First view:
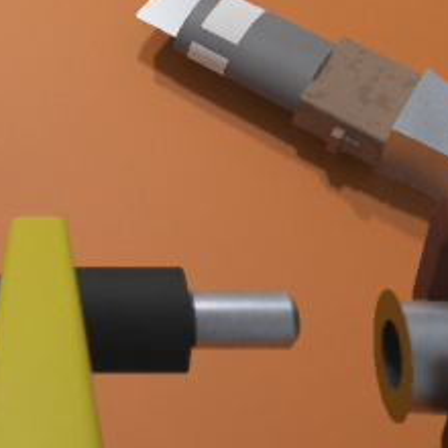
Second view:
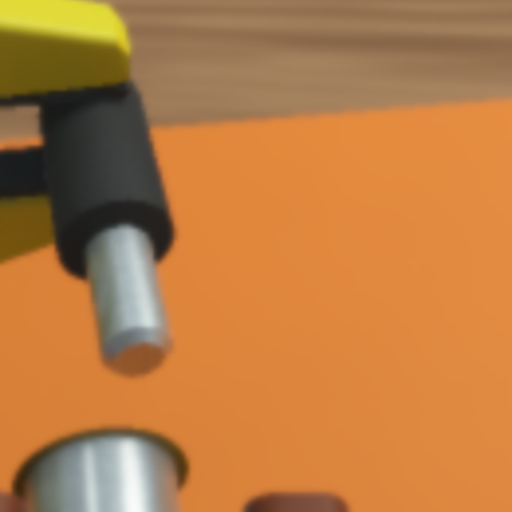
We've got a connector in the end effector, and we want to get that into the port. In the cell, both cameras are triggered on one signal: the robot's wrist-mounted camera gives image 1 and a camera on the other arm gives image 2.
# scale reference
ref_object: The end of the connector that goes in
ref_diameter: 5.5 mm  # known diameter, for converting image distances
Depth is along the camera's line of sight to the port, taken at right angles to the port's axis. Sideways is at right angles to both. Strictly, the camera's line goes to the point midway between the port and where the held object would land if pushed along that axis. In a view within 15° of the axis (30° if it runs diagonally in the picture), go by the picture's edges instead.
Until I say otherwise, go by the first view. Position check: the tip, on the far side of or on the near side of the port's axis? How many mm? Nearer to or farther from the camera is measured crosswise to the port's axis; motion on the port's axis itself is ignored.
far side, 2.1 mm
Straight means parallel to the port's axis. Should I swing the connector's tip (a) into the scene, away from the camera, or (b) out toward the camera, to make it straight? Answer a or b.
b
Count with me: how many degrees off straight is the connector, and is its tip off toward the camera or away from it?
2 degrees, away from the camera.
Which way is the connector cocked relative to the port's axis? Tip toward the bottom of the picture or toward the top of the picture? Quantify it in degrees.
up, 3°
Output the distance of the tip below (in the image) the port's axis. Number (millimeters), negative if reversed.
-2.7
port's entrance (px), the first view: (392, 354)
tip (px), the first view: (294, 319)
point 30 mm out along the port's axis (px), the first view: (76, 337)
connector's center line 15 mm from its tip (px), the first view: (142, 319)
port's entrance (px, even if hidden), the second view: (101, 481)
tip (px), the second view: (139, 360)
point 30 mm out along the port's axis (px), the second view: (75, 154)
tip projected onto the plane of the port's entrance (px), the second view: (152, 473)
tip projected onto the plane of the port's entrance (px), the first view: (383, 324)
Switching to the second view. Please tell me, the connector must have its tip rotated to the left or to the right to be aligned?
To the left.
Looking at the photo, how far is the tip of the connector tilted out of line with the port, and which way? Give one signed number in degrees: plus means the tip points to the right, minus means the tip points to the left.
4°
